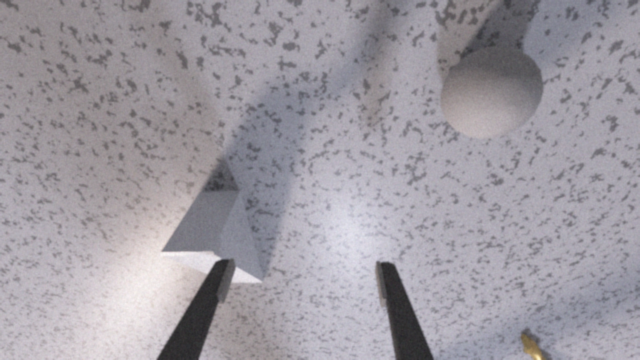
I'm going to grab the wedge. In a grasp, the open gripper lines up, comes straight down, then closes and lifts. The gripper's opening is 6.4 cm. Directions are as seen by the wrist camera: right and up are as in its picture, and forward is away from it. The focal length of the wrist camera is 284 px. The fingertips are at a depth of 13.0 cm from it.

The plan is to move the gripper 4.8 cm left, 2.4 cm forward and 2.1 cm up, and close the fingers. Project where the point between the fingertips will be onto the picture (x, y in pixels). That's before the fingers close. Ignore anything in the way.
[218, 212]

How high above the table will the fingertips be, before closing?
1.5 cm

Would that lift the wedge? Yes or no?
Yes
